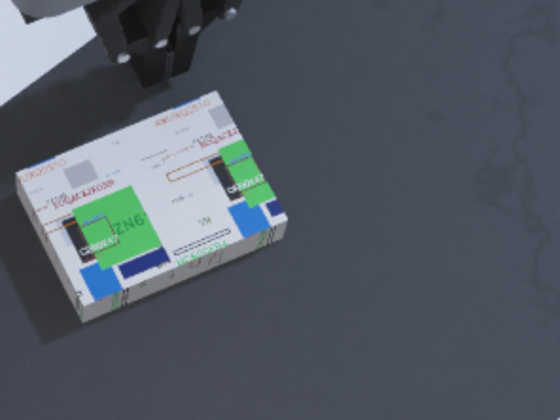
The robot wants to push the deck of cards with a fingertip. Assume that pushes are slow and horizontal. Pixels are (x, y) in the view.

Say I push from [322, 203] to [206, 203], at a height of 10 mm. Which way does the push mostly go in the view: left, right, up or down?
left

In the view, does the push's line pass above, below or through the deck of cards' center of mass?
Through it

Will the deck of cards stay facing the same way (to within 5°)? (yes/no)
yes
